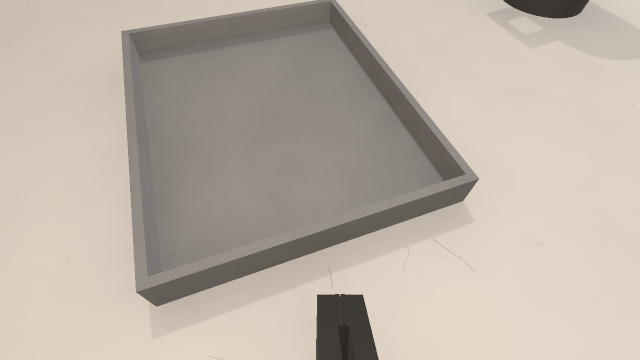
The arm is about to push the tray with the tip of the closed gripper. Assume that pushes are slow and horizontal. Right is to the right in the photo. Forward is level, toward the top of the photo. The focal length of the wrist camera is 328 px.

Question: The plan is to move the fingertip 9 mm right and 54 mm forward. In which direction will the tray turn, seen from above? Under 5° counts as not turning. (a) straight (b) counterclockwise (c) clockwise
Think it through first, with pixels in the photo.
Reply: The push goes from (338, 320) to (356, 191).
In the photo, it goes mostly up.
The center of mass is at (272, 112). Projected to the push's height, it's at (271, 104).
The push's line passes right of the center of mass.
Pushing up, right of the center of mass, turns it counterclockwise.
Answer: b
